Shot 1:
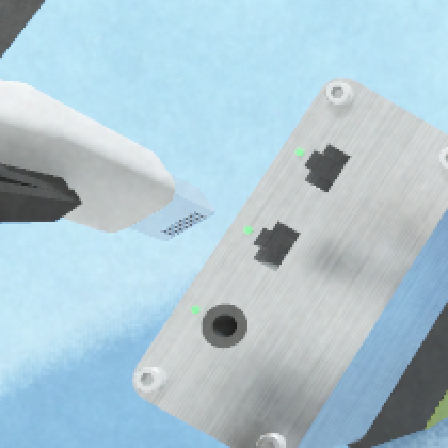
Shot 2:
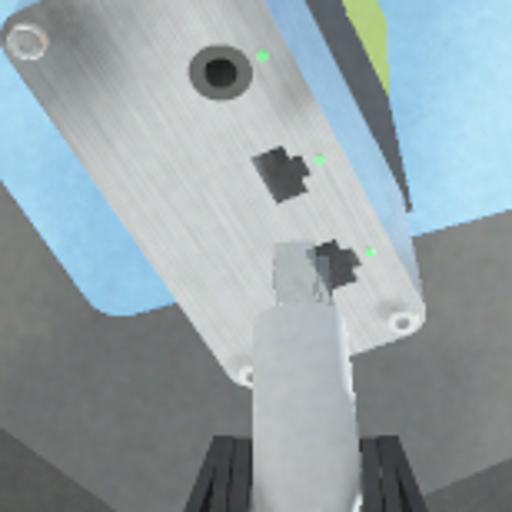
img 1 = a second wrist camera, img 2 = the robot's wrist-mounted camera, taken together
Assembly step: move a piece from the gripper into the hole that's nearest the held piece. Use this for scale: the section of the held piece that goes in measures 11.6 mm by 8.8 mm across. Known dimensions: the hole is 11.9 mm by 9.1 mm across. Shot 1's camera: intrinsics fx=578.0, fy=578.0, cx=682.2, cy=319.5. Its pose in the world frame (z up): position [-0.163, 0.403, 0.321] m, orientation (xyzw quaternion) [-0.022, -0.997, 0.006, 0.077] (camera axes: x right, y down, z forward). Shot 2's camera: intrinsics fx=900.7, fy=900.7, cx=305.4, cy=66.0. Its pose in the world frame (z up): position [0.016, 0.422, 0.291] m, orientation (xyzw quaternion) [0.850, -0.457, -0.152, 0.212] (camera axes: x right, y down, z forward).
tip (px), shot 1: (183, 215)
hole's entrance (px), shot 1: (276, 246)
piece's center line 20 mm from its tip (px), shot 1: (105, 181)
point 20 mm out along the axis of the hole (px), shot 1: (222, 229)
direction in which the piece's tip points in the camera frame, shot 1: [-0.12, 0.13, 0.98]
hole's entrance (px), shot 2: (279, 175)
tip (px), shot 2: (295, 266)
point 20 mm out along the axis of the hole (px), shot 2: (279, 241)
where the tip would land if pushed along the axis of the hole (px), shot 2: (292, 169)
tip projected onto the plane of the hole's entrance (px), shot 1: (267, 240)
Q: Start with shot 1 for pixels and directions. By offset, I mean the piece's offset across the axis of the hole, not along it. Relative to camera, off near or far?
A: Far
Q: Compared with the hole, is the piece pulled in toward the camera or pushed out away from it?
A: Pushed out
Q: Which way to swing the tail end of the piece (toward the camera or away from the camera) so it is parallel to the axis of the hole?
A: away
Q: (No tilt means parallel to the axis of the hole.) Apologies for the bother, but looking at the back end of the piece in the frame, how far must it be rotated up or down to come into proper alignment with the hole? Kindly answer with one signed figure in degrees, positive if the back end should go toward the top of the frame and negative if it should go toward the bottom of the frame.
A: -5°
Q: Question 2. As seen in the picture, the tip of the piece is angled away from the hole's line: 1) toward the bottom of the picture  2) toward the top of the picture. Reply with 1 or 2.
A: 1
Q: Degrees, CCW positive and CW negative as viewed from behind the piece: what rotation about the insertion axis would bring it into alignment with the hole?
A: 25°
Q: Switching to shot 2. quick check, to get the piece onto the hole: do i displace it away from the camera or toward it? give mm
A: away from the camera, 1 mm
